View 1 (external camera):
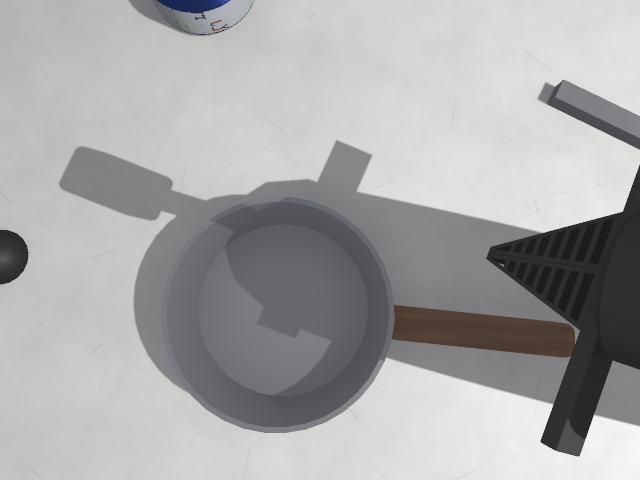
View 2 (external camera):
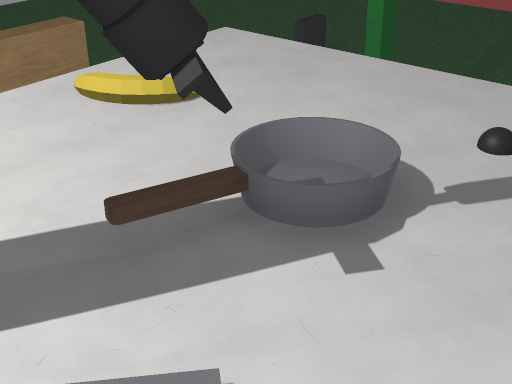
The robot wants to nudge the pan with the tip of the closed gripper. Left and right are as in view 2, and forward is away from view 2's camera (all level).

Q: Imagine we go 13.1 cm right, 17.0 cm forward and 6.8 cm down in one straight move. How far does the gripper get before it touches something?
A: All the way
